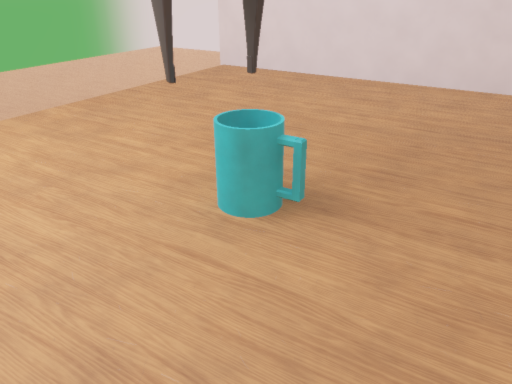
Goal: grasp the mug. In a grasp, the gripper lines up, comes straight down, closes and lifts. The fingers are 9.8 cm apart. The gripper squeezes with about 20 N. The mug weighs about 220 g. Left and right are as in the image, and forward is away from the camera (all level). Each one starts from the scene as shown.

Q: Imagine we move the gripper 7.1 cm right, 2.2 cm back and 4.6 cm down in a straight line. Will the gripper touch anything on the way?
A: Yes

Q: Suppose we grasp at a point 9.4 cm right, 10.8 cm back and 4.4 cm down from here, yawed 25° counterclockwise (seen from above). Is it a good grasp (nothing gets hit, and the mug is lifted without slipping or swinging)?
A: Yes.

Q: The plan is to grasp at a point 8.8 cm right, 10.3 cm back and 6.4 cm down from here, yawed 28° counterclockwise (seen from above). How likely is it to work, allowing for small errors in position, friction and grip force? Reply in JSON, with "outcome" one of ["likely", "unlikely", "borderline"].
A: {"outcome": "likely"}

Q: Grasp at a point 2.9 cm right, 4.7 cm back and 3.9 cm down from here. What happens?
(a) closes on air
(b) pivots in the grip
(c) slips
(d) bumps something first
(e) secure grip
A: c

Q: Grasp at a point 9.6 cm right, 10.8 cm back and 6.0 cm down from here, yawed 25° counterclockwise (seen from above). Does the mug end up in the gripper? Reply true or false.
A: true

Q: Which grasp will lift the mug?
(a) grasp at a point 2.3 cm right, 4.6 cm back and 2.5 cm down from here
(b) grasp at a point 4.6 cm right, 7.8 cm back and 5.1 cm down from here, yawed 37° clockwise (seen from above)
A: (b)
